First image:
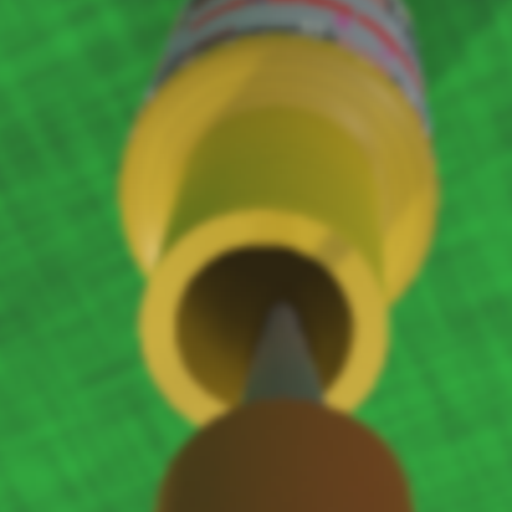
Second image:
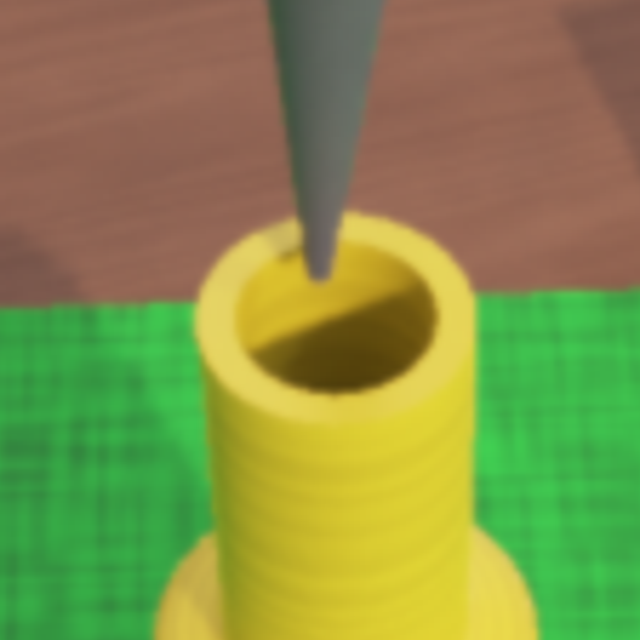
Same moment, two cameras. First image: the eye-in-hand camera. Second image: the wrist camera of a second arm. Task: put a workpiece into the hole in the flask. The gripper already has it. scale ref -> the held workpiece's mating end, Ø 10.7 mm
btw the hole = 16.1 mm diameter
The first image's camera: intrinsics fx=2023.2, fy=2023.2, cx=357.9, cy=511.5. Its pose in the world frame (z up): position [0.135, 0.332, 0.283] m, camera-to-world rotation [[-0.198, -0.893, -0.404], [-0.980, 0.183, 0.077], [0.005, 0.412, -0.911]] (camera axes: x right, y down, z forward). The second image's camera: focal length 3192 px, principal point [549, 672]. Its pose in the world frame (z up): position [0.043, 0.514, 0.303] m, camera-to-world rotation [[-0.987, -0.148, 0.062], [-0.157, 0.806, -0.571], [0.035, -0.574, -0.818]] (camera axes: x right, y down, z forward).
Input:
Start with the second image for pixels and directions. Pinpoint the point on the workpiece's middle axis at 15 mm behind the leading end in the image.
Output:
[322, 133]

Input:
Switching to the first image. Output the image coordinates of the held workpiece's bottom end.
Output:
[282, 316]

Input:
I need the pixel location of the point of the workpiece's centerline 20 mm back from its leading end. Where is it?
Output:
[283, 406]

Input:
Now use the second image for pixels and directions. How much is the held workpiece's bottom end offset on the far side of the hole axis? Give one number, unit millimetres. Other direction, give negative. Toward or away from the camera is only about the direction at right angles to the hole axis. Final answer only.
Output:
2.4

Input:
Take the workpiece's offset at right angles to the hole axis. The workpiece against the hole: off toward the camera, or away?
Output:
away

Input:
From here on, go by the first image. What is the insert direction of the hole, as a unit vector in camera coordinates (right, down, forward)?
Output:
[-0.01, -0.41, 0.91]

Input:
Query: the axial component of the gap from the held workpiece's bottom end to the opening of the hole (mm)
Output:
2.5

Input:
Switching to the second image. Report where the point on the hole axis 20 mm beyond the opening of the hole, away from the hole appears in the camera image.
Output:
[331, 135]

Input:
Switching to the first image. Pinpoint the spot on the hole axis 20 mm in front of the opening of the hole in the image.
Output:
[255, 413]

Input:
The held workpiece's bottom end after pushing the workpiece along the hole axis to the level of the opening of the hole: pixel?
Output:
[282, 307]

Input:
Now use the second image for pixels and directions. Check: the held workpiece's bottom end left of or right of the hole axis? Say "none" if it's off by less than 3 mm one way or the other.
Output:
none

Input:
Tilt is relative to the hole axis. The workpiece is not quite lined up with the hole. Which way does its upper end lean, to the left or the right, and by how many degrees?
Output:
To the right, 2°

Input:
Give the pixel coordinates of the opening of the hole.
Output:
[336, 316]

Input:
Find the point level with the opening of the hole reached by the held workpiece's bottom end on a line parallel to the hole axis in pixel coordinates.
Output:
[319, 294]

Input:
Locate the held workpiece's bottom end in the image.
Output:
[318, 272]

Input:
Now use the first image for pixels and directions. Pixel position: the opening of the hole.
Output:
[264, 330]
